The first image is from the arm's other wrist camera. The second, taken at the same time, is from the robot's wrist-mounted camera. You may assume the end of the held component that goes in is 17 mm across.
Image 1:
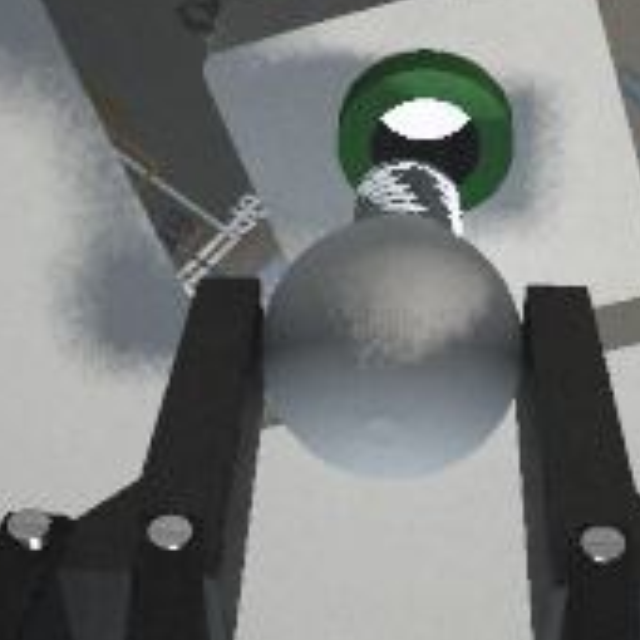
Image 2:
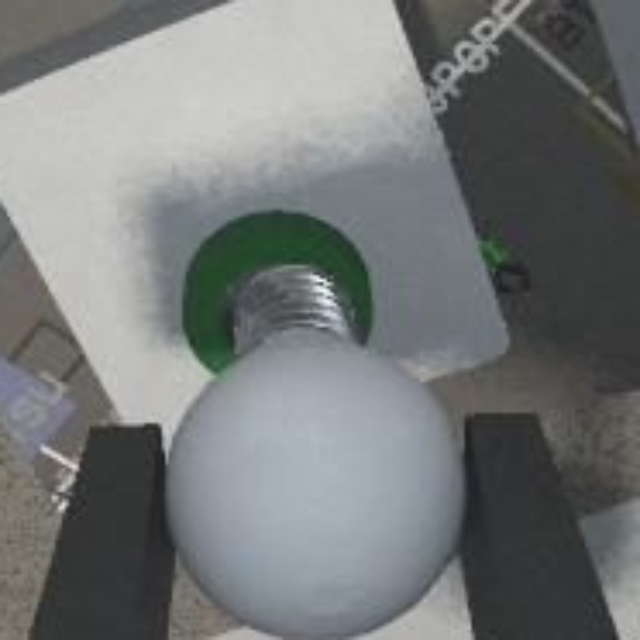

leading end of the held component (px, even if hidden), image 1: [409, 202]
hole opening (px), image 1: [425, 147]
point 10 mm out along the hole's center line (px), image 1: [425, 182]
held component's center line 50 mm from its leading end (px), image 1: [384, 406]
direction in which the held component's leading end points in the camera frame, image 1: [0.07, -0.57, 0.82]
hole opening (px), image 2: [277, 316]
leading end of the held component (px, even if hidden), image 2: [292, 313]
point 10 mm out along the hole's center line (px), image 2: [277, 351]
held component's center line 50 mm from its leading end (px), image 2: [324, 564]
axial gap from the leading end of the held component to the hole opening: 8.1 mm
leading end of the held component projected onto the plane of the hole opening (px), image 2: [292, 285]
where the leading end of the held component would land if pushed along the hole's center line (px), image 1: [410, 174]

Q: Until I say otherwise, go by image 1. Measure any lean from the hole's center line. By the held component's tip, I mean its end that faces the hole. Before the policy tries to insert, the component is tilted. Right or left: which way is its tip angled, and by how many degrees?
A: Right, 3 degrees

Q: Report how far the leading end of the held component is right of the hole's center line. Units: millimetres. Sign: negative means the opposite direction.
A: -2.5

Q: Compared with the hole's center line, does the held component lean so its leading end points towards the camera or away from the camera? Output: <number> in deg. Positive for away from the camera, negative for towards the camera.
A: 3

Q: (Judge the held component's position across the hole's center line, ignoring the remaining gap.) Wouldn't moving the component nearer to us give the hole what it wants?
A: Yes

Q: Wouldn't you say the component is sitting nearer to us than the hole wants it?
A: No
